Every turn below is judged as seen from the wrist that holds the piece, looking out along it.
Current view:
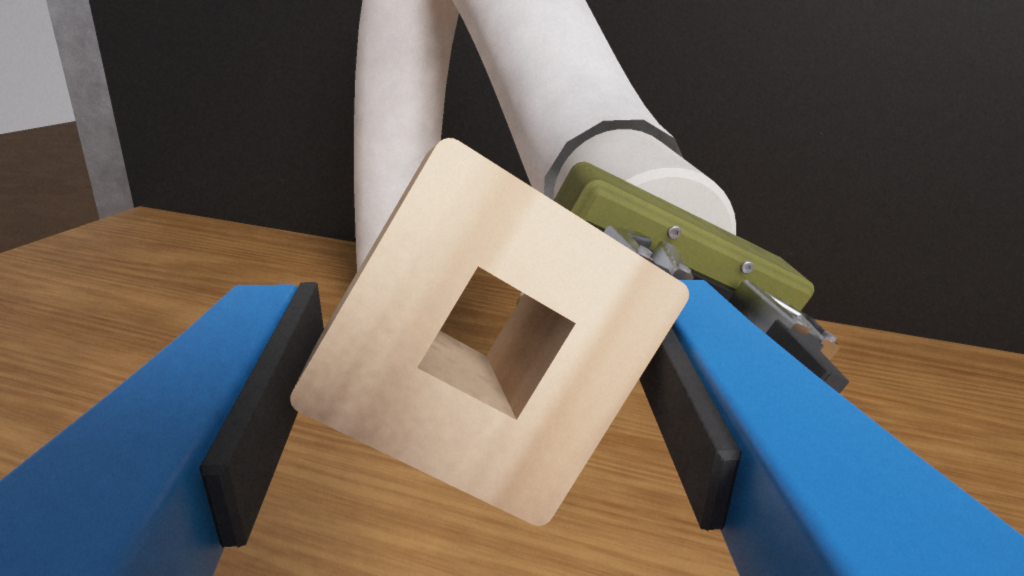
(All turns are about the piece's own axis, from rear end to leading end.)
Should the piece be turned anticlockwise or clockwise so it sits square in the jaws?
anticlockwise
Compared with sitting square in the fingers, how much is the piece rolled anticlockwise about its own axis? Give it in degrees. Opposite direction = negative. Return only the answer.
-31.7
